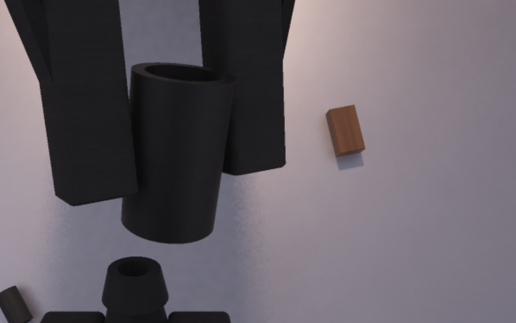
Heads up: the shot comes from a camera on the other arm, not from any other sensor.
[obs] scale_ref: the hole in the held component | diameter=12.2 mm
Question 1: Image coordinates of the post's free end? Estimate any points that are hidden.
(134, 268)
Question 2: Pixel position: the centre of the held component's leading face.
(167, 222)
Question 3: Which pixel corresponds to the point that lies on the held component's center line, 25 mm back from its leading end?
(182, 77)
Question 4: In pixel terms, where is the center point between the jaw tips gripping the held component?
(176, 180)
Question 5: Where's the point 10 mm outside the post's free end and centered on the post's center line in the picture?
(132, 214)
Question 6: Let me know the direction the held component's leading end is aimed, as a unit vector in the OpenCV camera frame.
[-0.10, 0.90, 0.42]
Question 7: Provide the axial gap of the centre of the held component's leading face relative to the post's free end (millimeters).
6.8 mm
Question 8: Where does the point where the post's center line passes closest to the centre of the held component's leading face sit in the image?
(133, 232)
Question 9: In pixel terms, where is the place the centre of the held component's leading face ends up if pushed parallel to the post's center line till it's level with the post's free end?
(167, 257)
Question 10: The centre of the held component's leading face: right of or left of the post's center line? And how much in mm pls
right, 5.9 mm
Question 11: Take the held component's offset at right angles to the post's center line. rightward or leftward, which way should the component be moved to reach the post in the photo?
leftward
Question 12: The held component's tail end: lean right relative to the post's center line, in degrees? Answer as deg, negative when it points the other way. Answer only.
5.8
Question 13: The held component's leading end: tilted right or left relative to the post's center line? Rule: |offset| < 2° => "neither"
left
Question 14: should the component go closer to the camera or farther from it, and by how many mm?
closer to the camera, 3.8 mm
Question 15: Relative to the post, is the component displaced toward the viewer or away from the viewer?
Away from the viewer
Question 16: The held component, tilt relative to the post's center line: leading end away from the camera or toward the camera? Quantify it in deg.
away, 2.8°
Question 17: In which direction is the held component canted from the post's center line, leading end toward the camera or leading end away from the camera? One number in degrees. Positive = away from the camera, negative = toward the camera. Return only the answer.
2.8
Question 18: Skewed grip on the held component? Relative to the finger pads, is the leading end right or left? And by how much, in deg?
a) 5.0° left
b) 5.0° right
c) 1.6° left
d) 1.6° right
a
